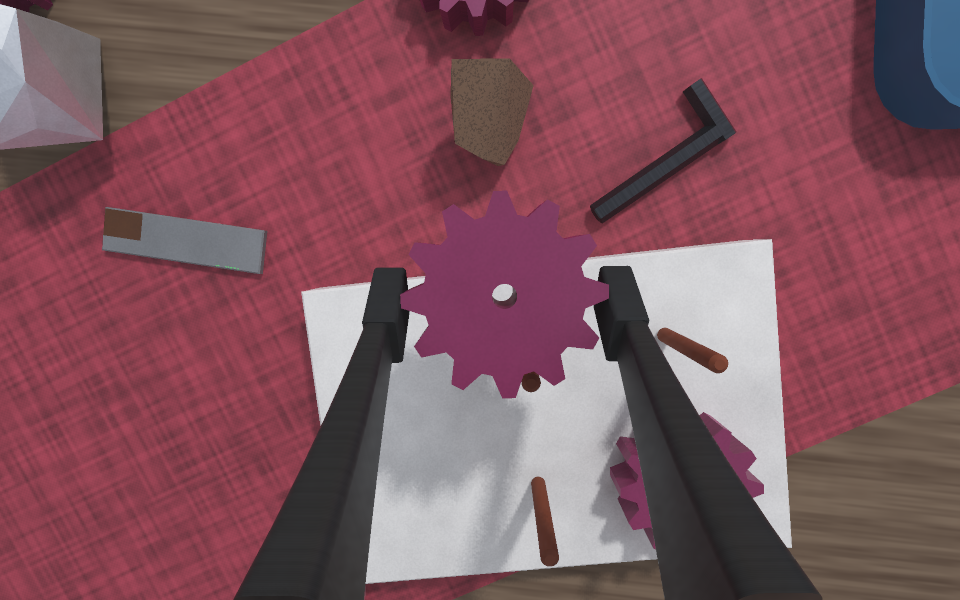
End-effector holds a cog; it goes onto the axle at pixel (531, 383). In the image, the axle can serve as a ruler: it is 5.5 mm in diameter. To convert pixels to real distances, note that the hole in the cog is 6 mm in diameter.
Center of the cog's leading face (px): (501, 290)
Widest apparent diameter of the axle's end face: 11 px
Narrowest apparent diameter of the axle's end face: 10 px
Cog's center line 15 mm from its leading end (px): (503, 295)
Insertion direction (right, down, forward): [0.04, -0.10, 0.99]
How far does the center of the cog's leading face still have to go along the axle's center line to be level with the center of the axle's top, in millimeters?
Hard to tell when looking along the axis: probably 0 to 10 mm. A side view would help.
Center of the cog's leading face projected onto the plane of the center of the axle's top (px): (501, 289)
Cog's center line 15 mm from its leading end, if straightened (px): (501, 294)
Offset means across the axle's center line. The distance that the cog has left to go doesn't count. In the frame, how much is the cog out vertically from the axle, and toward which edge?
27 mm, toward the top edge
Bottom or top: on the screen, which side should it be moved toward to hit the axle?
bottom
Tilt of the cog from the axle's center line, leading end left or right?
Left
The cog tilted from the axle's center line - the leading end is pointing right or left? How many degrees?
Left, 2.2°
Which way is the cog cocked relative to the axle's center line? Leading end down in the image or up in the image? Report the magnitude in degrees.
Up, 0.1°
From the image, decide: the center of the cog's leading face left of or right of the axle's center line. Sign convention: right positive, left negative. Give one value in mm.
-9
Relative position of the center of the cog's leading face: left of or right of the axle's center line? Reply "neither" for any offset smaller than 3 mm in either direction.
Left
